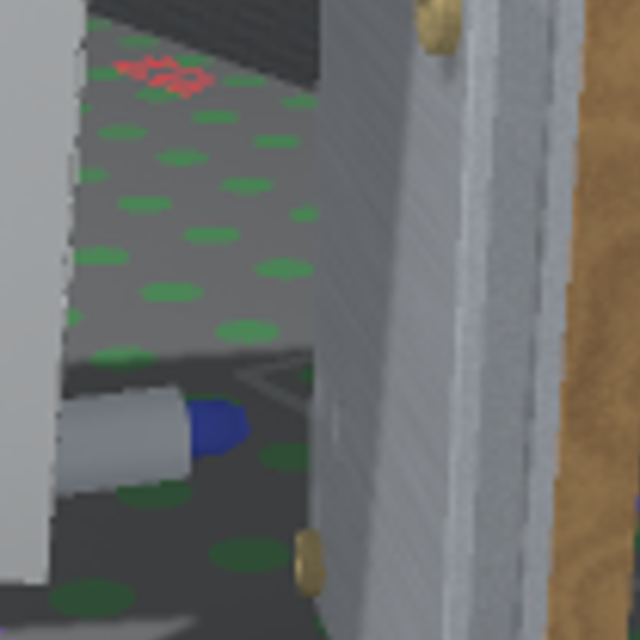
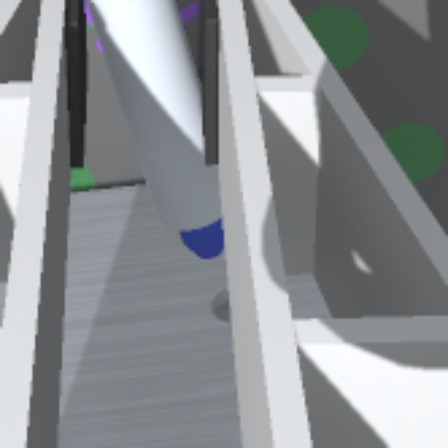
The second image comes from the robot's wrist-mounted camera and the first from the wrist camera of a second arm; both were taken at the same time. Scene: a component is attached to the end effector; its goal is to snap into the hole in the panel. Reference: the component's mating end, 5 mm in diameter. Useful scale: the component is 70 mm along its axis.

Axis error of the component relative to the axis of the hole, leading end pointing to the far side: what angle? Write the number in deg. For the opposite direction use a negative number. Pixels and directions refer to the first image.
6.9
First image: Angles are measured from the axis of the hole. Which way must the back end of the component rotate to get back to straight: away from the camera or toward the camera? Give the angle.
Away from the camera, 6.9°
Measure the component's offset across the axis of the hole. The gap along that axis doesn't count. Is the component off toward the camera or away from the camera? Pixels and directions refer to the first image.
toward the camera
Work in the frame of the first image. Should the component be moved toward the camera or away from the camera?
away from the camera
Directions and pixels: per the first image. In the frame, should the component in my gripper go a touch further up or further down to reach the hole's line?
down
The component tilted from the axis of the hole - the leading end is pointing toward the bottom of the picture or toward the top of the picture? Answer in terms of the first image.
Up
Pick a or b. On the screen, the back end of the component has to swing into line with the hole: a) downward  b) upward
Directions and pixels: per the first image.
b
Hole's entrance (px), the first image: (339,432)
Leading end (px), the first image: (243,422)
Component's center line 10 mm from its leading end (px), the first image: (135,437)
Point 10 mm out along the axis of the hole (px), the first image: (230,437)
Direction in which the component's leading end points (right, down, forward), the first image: [0.96, -0.14, 0.24]
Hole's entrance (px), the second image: (237,301)
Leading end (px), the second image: (210,250)
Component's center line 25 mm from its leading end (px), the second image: (145,47)
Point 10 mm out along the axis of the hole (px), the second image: (227,227)
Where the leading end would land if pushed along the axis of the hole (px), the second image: (220,318)
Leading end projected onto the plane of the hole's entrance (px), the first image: (344,417)
